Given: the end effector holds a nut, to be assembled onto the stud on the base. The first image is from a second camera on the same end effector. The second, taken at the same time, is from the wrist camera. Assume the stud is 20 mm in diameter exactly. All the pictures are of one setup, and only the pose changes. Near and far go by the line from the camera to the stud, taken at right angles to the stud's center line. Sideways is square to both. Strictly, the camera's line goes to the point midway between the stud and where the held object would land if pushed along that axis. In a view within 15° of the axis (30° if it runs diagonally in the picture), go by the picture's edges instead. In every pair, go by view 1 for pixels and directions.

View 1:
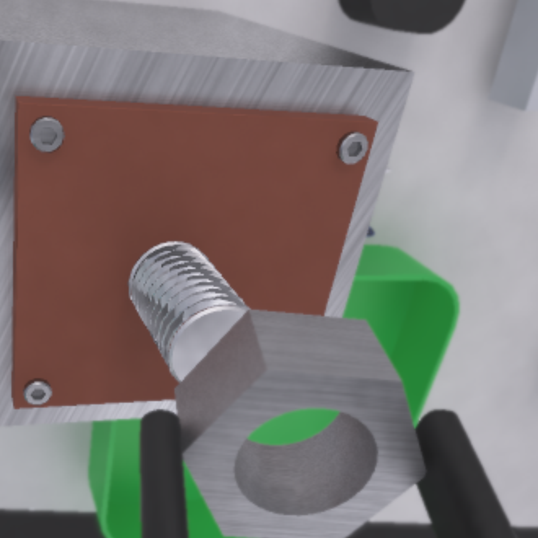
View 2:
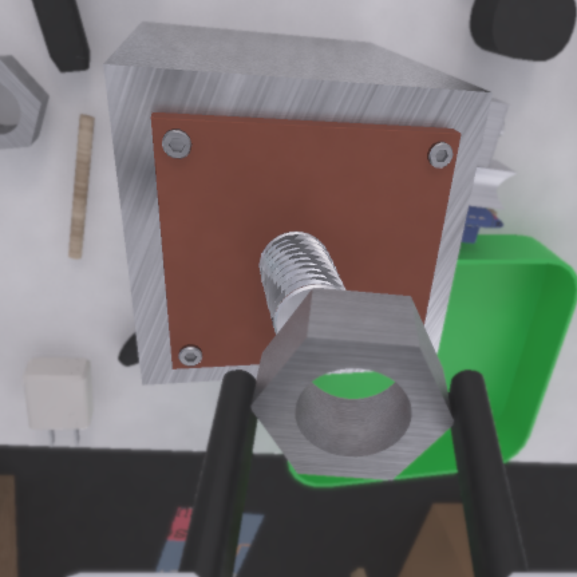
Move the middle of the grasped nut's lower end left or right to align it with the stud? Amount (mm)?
Left, 4.9 mm

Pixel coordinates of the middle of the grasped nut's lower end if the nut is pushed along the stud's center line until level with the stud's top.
(239, 338)

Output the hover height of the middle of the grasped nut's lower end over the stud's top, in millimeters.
19.8 mm

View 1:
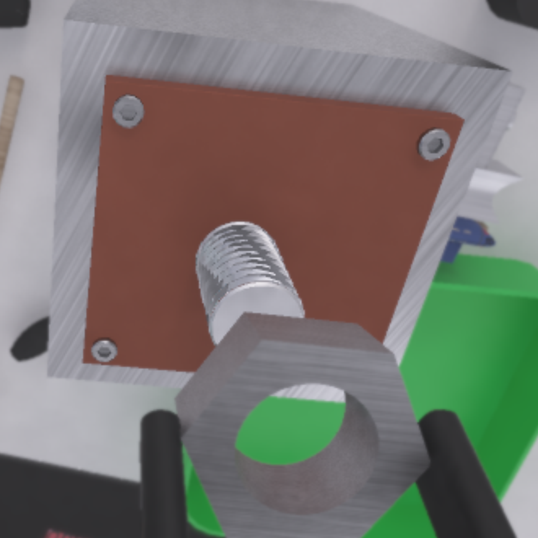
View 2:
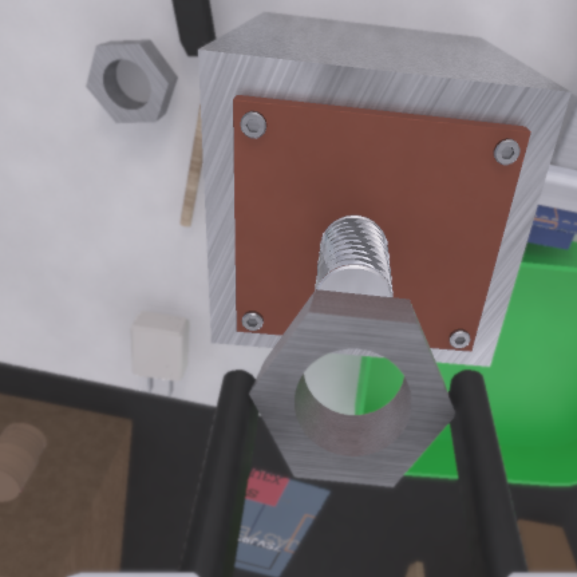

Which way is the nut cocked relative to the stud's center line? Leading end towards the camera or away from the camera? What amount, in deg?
Away, 15°

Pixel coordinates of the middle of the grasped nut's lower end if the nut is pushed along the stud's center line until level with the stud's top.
(257, 326)

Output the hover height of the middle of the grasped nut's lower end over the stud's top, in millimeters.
27.7 mm
